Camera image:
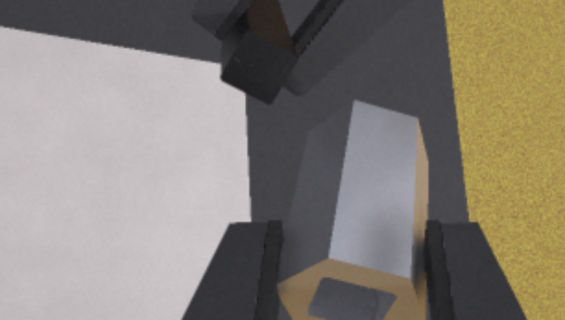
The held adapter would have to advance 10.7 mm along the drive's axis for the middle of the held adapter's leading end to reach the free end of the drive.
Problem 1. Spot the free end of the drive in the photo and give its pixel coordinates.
x=259, y=68

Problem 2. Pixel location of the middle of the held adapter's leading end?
x=369, y=147

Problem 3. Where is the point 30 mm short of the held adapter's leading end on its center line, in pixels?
x=355, y=261

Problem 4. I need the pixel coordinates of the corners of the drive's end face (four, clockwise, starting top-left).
x=247, y=28, x=299, y=57, x=270, y=105, x=218, y=79

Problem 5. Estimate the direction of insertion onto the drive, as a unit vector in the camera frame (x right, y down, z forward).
[-0.19, -0.45, 0.87]

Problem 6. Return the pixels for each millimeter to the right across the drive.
4.7

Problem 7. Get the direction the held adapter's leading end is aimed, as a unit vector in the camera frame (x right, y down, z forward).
[0.10, -0.70, 0.71]

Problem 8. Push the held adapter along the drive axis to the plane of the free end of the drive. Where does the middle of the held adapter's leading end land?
x=360, y=126

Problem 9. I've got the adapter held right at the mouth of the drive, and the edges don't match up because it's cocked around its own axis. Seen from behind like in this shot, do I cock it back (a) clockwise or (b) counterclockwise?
a

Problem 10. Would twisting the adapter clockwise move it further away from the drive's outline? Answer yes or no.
No

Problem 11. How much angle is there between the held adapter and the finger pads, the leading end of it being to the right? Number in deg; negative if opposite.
6

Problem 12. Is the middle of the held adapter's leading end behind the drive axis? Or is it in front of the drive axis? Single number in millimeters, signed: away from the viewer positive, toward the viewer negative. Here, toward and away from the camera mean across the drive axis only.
21

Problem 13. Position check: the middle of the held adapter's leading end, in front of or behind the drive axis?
behind

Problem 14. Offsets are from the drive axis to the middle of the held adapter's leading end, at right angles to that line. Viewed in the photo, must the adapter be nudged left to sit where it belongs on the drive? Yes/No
Yes

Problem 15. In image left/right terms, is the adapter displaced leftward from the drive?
No

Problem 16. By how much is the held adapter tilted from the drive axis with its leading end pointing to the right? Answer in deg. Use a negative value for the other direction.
20

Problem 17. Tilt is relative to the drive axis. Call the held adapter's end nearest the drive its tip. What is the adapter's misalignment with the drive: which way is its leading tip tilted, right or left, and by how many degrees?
Right, 20 degrees

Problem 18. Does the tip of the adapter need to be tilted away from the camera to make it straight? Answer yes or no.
yes
